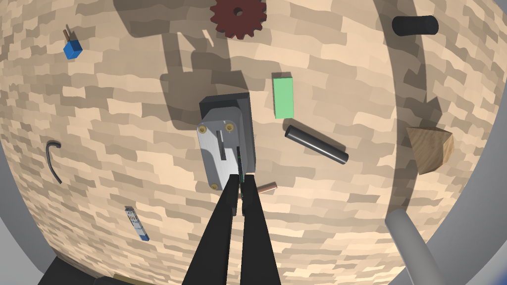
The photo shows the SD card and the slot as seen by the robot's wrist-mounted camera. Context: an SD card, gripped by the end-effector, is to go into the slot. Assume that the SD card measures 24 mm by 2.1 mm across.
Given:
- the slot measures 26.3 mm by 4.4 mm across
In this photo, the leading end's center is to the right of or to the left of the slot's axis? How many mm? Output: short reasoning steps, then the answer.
Leading end at [238, 157], slot at [221, 145]
Gap along the axis ≈ 5.2 mm
Pushed straight in, it lands at [239, 154]
Its miss has a component of 19.6 px right
Scale that way ≈ 1.26 px/mm
Offset = 19.6 / 1.26 = 15.6 mm
Answer: 15.6 mm right
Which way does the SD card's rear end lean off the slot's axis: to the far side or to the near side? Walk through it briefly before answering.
Leading end at [238, 157]
30 mm back along its center line: [242, 188]
If it were straight, that would be at [233, 179]
The difference has a component of 8.4 px to the far side
At about 1.19 px/mm, that's 8.4 / 1.19 = 7.1 mm
Its rear end leans asin(7.1 / 30) = 14° that way, so its leading end points to the near side
Answer: far side
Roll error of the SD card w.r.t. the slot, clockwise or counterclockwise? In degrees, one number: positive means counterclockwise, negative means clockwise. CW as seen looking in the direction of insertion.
-5
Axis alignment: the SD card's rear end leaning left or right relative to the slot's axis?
right
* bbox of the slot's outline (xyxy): [215, 130, 226, 160]
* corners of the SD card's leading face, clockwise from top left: [236, 146], [239, 146], [240, 167], [237, 167]
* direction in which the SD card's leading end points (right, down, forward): [-0.14, -0.68, 0.72]
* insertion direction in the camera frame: [0.04, -0.43, 0.90]
